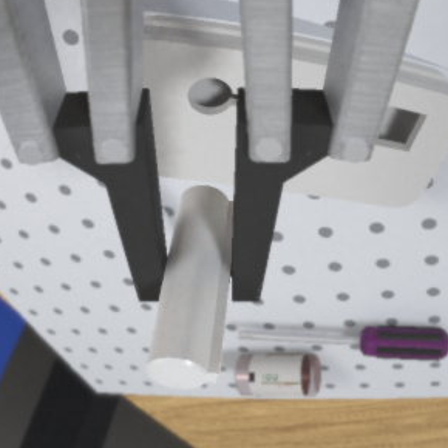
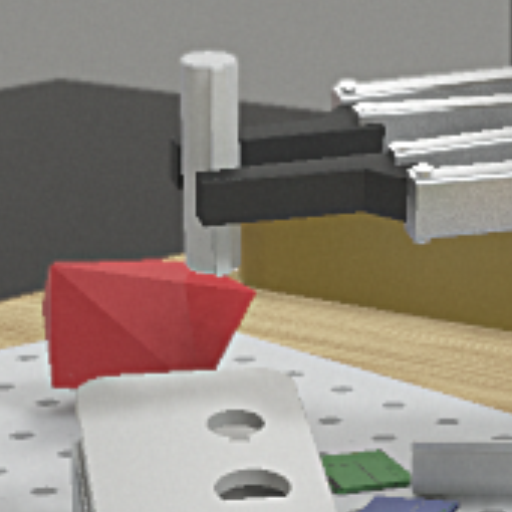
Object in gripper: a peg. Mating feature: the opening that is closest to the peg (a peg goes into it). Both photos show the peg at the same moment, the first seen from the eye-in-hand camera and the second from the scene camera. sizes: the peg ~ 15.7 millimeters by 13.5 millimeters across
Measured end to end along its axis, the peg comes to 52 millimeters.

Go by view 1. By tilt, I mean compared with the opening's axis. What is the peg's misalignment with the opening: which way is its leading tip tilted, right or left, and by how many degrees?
Right, 6 degrees
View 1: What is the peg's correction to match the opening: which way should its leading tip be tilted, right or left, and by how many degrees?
Left, 6 degrees
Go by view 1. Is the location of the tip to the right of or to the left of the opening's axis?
left
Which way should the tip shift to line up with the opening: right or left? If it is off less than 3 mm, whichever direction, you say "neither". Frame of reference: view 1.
neither
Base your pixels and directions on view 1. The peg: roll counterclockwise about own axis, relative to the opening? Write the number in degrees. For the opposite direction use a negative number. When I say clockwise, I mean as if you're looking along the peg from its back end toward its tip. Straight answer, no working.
9
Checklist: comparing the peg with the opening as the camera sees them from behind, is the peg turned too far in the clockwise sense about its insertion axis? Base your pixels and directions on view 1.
No
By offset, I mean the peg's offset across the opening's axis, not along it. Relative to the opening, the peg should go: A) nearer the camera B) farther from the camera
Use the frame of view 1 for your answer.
A
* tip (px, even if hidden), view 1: [204, 202]
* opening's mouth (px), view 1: [210, 96]
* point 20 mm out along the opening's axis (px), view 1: [209, 132]
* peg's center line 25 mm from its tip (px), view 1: [193, 274]
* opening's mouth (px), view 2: [235, 423]
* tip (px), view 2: [213, 265]
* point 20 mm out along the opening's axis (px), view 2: [235, 353]
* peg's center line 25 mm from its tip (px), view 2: [210, 168]
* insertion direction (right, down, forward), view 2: [-0.07, 0.89, 0.45]
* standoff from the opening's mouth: 44.4 mm
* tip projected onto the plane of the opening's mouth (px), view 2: [214, 424]
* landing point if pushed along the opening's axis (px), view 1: [207, 109]
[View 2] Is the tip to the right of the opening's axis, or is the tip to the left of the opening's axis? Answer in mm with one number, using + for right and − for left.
-5.2
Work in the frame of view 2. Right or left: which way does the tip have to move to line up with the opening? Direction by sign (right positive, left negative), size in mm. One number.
5.2
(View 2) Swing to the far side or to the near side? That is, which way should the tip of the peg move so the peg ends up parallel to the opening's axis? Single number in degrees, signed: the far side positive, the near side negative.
6
